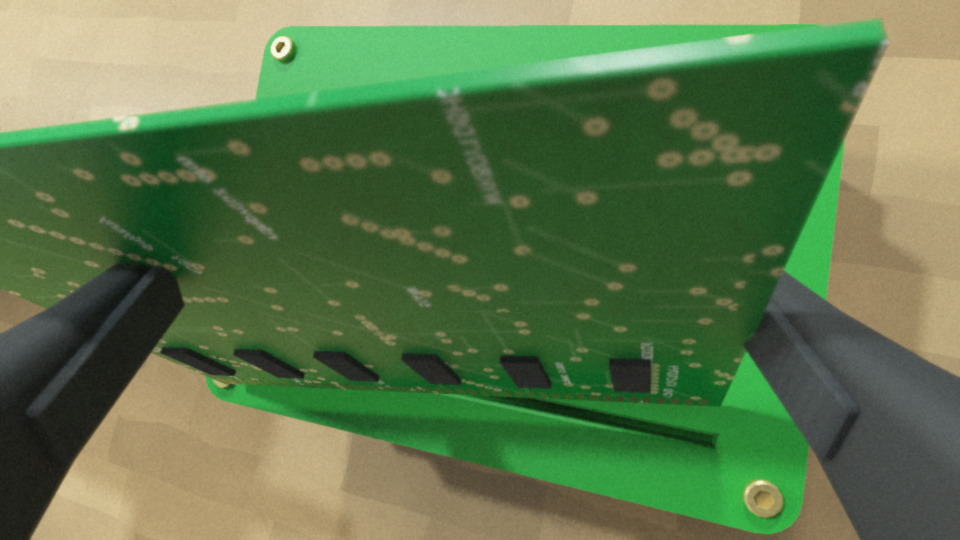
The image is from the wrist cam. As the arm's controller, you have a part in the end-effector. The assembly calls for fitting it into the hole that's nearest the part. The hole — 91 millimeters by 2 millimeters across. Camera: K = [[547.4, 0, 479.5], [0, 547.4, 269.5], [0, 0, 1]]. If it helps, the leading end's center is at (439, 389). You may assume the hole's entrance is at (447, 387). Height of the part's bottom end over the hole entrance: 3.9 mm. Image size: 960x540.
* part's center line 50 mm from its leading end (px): (273, 250)
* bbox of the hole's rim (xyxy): [249, 341, 705, 447]
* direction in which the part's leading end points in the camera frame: [0.26, 0.46, 0.85]

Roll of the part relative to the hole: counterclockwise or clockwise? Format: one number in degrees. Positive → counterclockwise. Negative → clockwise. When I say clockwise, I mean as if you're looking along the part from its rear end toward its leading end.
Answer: 8.7

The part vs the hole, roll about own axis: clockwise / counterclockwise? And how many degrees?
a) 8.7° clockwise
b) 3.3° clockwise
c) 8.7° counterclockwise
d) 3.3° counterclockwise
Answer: c
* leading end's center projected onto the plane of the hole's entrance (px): (447, 387)
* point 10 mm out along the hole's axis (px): (427, 393)

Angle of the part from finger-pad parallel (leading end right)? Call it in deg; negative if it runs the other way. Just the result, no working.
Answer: 17.5

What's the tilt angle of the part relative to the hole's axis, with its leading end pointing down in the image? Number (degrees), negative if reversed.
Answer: 20.2

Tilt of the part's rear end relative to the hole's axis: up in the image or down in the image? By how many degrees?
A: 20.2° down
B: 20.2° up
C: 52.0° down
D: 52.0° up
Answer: B

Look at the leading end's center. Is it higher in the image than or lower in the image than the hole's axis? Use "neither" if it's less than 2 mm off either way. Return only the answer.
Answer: neither
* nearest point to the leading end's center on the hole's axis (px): (440, 389)
